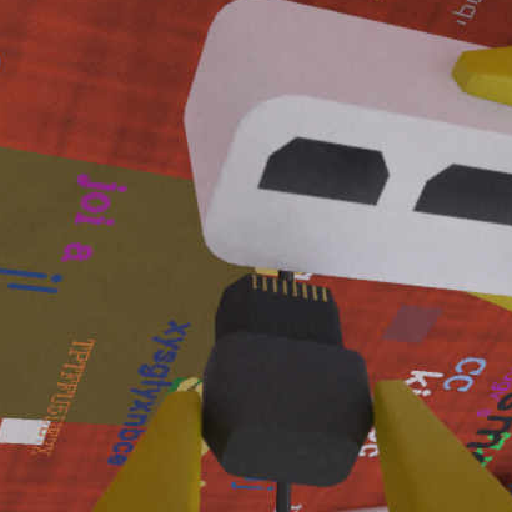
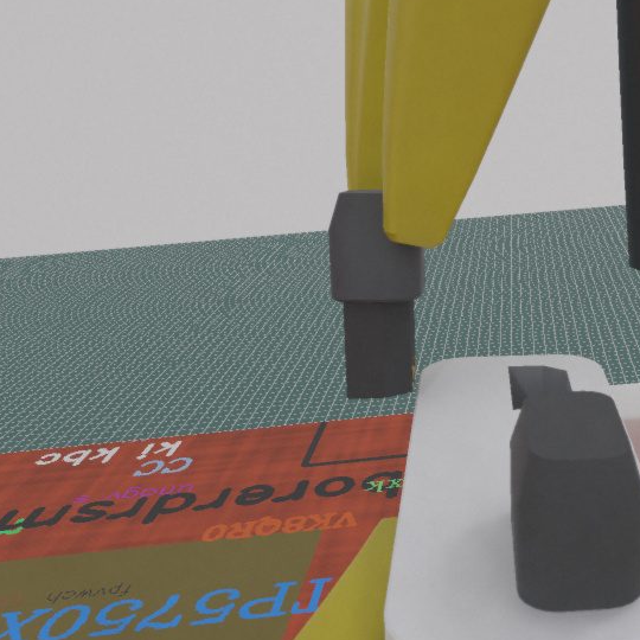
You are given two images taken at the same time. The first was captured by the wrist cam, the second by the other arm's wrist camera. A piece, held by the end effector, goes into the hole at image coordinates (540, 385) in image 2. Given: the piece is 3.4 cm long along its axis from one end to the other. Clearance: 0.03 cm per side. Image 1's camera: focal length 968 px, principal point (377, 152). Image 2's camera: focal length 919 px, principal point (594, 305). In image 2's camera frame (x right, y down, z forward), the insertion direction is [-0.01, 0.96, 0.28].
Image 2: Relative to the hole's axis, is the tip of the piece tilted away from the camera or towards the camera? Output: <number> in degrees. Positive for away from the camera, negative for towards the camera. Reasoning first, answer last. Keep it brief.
If it were straight, the piece would be seen about 69° from end-on
It's seen about 77° from end-on
Its tail end leans 77 - 69 = 8° away from the camera, so its tip points towards the camera
So: -8

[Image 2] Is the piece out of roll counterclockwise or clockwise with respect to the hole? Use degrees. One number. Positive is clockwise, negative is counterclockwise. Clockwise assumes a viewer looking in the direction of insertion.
-1
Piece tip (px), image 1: (280, 302)
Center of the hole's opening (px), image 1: (328, 171)
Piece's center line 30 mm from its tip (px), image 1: (289, 433)
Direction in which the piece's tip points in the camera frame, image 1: [-0.13, -0.54, 0.83]
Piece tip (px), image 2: (384, 383)
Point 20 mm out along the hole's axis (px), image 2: (540, 281)
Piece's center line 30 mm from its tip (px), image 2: (378, 217)
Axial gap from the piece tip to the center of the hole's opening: 1.5 mm
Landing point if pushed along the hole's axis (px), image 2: (384, 391)
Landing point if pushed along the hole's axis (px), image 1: (279, 296)
